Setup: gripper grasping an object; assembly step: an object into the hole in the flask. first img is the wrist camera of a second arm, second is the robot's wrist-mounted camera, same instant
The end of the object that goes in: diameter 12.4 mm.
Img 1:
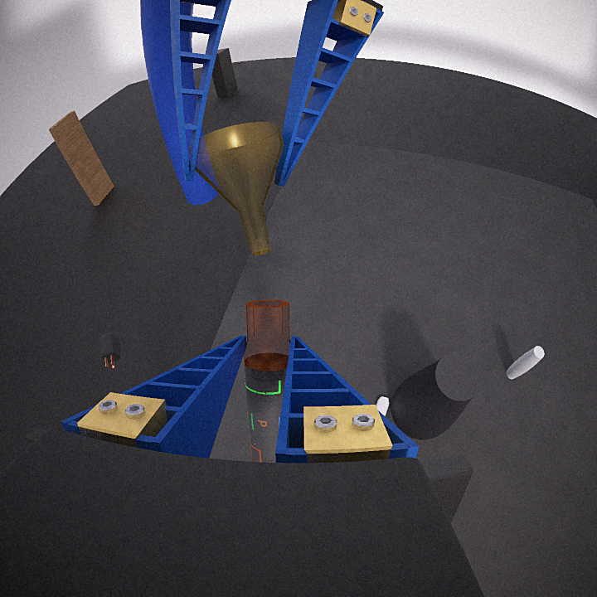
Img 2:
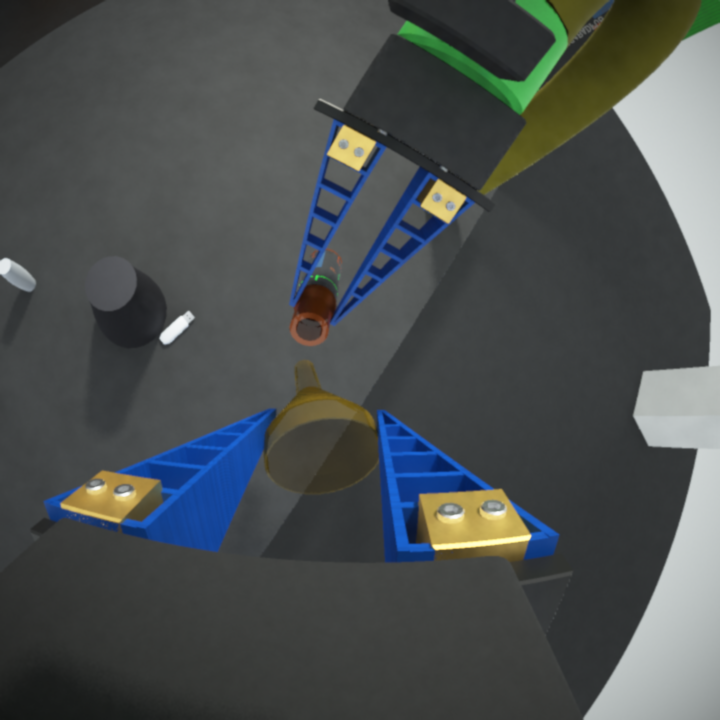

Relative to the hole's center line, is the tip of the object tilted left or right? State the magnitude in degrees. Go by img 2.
Left, 14°
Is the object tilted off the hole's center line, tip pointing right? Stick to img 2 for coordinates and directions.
No
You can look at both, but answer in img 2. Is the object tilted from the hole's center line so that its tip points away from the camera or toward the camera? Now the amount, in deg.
Away, 4°
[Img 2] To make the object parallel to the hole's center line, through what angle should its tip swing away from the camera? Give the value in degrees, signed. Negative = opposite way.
-4
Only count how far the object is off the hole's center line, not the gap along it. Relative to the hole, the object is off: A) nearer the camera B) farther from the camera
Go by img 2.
B
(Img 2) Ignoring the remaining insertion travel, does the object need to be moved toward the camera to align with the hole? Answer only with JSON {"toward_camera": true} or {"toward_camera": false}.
{"toward_camera": true}
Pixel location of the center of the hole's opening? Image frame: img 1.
[267, 303]
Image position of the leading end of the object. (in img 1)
[261, 253]
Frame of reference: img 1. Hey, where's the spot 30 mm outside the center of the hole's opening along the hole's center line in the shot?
[267, 242]
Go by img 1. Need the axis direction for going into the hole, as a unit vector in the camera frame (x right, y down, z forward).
[0.00, 0.99, 0.15]
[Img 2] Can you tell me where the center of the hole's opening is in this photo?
[309, 329]
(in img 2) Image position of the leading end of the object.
[303, 367]
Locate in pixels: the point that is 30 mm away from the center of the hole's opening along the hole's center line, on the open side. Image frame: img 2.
[301, 362]
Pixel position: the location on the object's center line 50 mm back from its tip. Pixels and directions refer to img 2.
[320, 440]
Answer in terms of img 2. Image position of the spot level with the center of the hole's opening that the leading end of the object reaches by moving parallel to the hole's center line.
[309, 340]
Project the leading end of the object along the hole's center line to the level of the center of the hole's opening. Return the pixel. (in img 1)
[262, 301]
